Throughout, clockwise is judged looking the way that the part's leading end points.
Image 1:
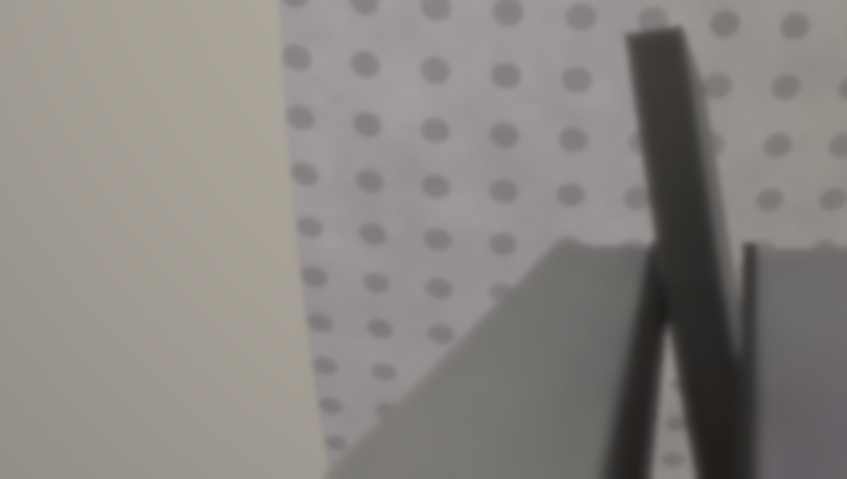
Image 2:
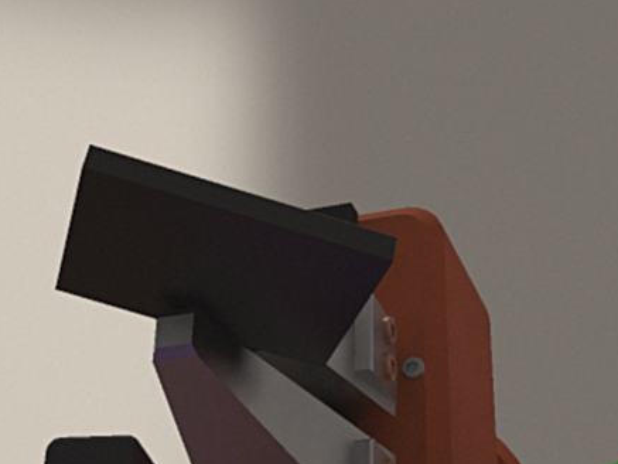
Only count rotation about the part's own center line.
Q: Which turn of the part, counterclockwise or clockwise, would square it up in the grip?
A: clockwise

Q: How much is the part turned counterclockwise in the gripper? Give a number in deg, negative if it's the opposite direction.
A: 9.3
